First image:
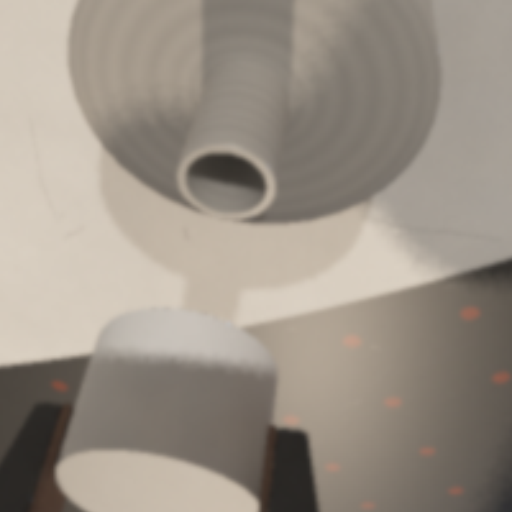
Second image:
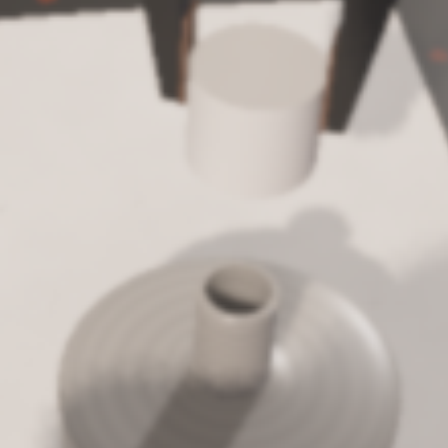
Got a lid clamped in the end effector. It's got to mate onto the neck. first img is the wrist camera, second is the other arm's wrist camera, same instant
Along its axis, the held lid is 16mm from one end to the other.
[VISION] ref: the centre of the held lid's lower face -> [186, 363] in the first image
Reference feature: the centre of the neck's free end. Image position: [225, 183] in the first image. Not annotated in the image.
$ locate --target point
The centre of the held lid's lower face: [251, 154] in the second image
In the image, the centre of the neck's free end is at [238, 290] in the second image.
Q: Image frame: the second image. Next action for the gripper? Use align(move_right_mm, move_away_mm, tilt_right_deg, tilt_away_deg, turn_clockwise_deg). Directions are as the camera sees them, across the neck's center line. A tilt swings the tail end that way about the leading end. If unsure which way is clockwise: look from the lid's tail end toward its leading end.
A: align(-0.1, 0.2, 0, 0, 0)
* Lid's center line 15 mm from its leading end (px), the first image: [159, 495]
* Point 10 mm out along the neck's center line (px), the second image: [242, 242]
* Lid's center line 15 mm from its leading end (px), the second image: [258, 69]
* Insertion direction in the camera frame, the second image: [-0.07, 0.63, 0.77]
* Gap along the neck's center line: 27.2 mm
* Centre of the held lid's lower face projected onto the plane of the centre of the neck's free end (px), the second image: [238, 291]
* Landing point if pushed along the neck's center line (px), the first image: [226, 185]
